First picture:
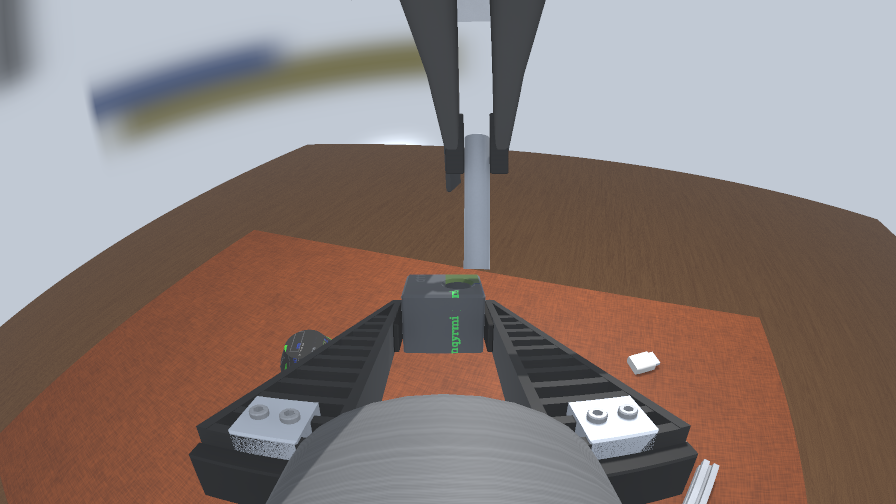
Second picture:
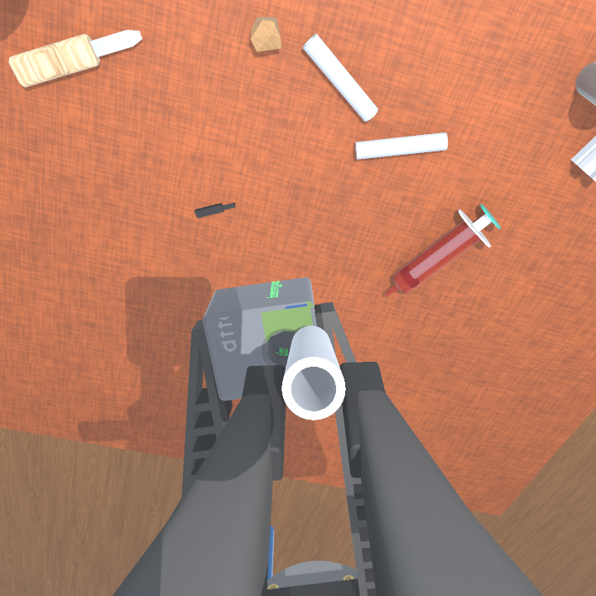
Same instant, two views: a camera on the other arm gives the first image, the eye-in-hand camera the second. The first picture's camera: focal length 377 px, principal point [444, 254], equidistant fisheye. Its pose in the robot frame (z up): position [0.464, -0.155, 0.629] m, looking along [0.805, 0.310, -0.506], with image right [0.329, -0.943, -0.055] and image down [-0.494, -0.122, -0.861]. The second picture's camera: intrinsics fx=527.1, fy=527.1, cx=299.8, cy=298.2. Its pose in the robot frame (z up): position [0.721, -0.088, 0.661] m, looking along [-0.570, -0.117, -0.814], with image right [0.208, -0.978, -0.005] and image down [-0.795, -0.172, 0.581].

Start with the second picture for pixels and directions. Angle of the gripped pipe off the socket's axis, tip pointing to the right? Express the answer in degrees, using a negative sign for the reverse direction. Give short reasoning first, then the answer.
Tip at [311, 345]
50 mm back along its center line: [312, 373]
If it were straight, that would be at [318, 432]
The difference has a component of 4.4 px to the left
At about 4.3 px/mm, that's 4.4 / 4.3 = 1.0 mm
Its back end leans asin(1.0 / 50) = 1° that way, so its tip points to the right
=> 1
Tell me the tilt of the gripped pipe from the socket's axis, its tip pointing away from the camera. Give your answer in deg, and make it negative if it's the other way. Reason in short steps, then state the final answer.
If it were straight, the gripped pipe would be seen about 24° from end-on
It's seen about 8° from end-on
Its back end leans 24 - 8 = 16° nearer to the camera, so its tip points further from the camera
=> 16
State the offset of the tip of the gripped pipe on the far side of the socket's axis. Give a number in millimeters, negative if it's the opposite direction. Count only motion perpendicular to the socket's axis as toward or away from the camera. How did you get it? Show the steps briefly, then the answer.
The second picture: tip at [311, 345], socket at [285, 350]
The first picture: tip at [476, 269], socket at [458, 283]
Let g be the gap along the axis, d the offset away from the second picture's camera, and s the offset to the right in the second picture
s ≈ 8.6 mm
In the second picture it looks -2.1 mm out along the axis: 0.42 g + 0.91 d - 0.05 s = -2.1
In the first picture it looks 7.1 mm out along the axis: 0.95 g - 0.32 d - 0.03 s = 7.1
Solving: g = 6.2 mm, d = -4.7 mm
=> -4.7
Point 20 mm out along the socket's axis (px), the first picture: [458, 242]
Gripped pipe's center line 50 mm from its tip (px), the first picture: [477, 168]
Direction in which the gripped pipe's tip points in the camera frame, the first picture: [-0.01, 1.00, -0.04]
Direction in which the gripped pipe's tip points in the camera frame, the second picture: [0.01, -0.04, 1.00]
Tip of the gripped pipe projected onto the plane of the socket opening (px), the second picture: [310, 337]
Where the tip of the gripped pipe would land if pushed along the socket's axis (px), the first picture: [476, 281]
